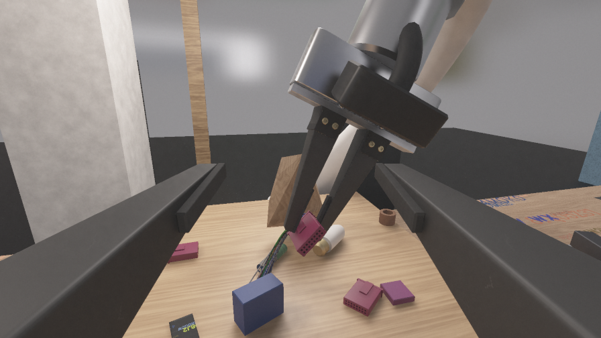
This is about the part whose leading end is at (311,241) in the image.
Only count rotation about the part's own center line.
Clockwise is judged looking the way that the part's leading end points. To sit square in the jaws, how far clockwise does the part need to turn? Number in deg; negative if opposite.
20
